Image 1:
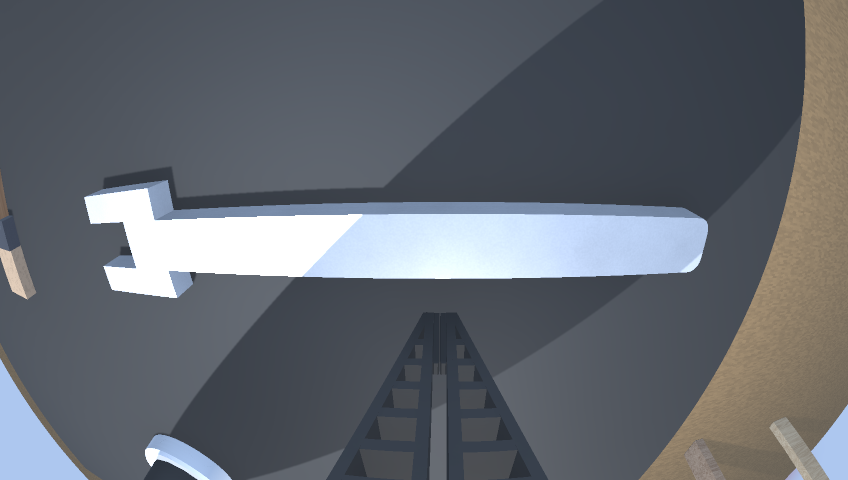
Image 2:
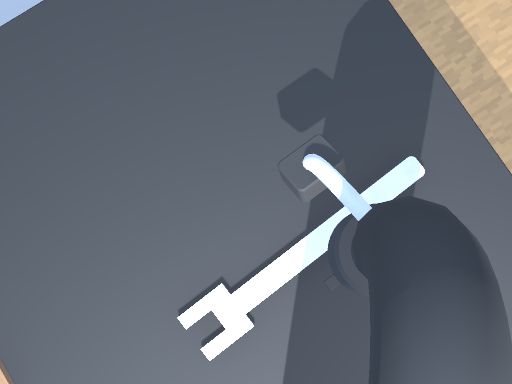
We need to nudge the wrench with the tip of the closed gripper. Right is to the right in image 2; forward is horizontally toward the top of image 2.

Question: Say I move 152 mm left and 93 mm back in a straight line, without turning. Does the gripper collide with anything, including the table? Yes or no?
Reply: Yes
